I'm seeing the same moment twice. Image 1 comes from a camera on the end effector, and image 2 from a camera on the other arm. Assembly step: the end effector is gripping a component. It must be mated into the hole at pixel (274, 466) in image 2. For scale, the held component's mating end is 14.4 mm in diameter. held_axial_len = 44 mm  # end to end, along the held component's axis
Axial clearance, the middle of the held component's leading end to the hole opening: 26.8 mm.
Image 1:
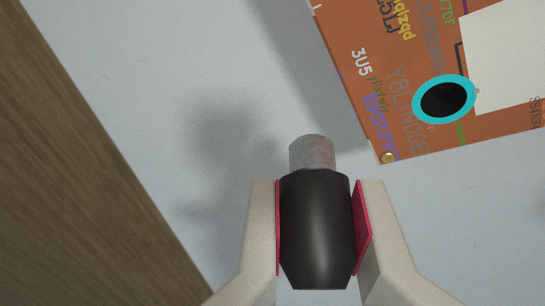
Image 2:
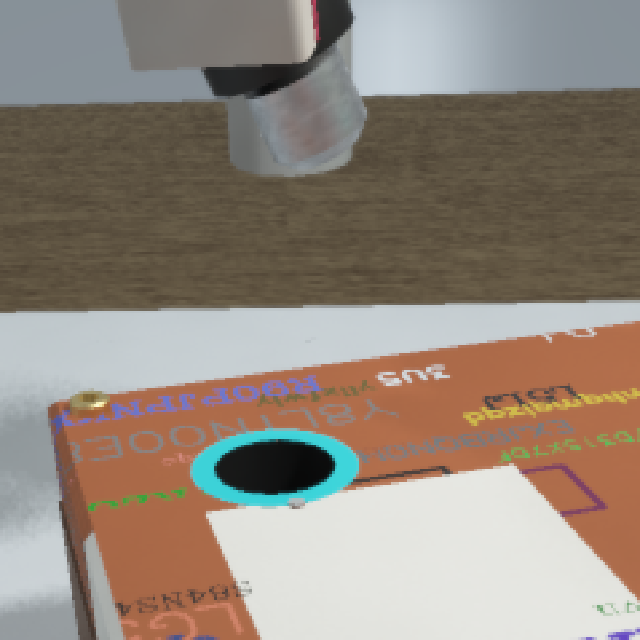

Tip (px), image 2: [326, 150]
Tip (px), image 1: [311, 141]
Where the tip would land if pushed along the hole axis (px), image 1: [316, 95]
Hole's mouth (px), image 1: [443, 100]
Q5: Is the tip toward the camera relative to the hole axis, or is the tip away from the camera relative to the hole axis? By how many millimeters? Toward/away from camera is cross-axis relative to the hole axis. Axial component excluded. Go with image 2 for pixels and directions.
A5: Away, 44 mm
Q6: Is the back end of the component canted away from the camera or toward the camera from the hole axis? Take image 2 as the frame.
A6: Toward
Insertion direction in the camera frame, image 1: [0.17, -0.67, 0.72]
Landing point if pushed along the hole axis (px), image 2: [330, 332]
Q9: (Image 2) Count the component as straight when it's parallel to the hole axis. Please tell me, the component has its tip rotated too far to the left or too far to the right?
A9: Too far to the right.
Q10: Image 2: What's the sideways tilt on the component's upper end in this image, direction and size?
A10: Left, 24°
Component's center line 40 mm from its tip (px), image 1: [318, 273]
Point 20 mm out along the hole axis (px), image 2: [267, 310]
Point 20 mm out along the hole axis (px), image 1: [456, 136]
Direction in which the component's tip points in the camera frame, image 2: [0.44, 0.70, 0.55]
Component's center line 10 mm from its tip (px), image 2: [295, 83]
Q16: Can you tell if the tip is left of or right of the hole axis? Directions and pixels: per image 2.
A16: Right
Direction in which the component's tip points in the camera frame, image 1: [0.00, -0.91, 0.41]
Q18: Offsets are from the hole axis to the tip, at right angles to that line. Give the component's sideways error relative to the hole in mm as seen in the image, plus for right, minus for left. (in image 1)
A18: -44 mm
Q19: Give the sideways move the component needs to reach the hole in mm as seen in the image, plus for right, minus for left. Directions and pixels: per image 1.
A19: +44 mm
